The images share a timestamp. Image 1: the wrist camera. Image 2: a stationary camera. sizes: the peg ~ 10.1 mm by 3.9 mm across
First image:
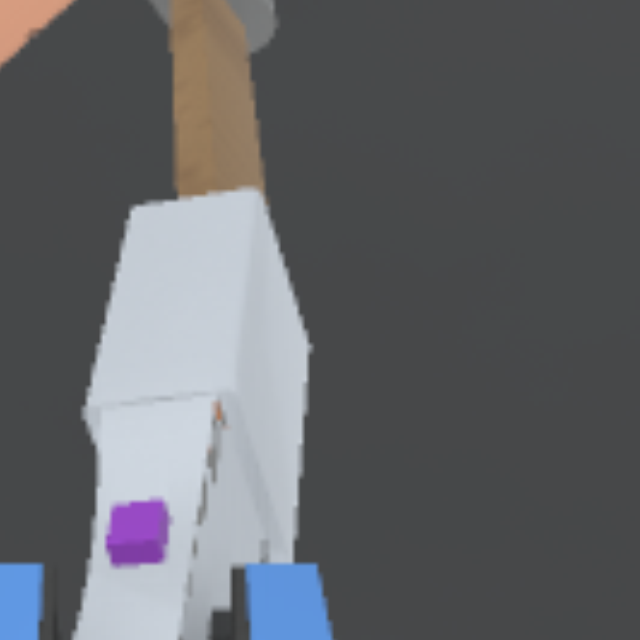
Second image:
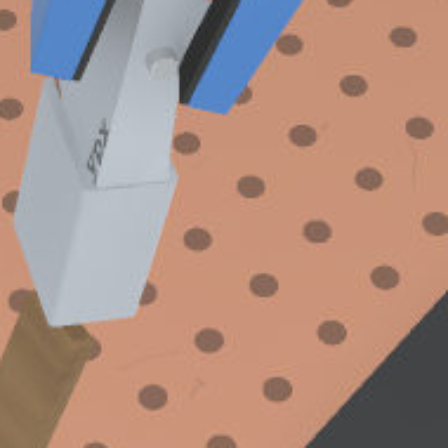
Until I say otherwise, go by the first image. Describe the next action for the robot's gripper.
Tilt the held piece's tail end 8 deg right and 4 deg toward the camera, pivoting on its leading end. Twist it 17 deg counterclockwise, as seen from its tail end. Move the held piece 0.7 mm right and 1.3 mm away from the camera. Then guide it straight on.

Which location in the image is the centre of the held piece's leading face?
(221, 278)

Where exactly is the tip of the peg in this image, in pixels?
(227, 247)

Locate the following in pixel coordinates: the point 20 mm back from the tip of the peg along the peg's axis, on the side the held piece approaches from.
(238, 389)

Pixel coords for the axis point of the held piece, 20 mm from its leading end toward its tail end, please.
(195, 449)

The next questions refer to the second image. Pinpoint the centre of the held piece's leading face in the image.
(73, 268)

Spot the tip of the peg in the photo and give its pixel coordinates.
(63, 314)

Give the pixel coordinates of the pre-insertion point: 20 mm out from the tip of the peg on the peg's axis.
(114, 198)

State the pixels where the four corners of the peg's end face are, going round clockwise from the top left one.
(31, 289), (53, 283), (95, 338), (73, 345)

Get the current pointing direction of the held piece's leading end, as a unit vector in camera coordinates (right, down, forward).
[-0.13, 0.53, 0.83]

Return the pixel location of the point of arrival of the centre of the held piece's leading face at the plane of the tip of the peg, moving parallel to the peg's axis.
(57, 305)

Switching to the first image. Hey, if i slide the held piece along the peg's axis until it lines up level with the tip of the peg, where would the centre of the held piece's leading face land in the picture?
(218, 235)

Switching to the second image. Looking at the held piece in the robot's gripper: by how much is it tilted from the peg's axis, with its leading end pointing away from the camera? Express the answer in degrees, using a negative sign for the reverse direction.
7

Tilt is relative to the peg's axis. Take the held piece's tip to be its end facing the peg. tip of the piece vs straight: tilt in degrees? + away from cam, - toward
+7°
